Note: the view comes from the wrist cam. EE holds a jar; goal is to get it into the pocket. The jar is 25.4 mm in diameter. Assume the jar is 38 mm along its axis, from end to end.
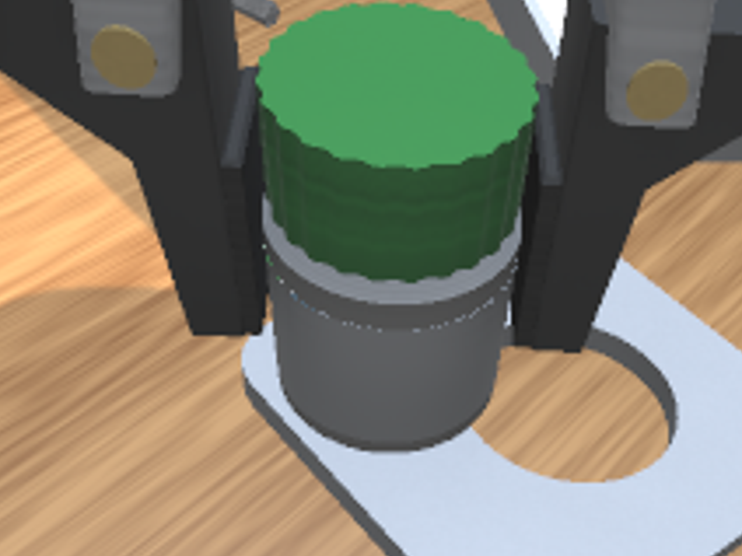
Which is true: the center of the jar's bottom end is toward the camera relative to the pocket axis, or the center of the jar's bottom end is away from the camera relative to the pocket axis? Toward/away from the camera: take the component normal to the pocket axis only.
Toward

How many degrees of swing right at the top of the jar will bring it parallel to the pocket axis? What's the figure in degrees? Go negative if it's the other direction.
1

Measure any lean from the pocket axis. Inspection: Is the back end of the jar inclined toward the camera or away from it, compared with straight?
The back end is inclined 4° toward the camera.

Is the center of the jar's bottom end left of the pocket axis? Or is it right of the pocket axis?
Left

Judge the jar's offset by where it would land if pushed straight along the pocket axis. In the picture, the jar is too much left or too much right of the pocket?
Too much left

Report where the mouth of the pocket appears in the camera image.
(568, 395)

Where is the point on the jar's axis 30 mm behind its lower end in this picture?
(395, 163)

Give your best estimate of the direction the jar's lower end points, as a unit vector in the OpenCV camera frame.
[-0.08, 0.55, 0.83]

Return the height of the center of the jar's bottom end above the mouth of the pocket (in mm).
1.8 mm

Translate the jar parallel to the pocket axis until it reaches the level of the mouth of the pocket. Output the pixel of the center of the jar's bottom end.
(386, 388)

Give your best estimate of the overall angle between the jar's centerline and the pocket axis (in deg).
4°
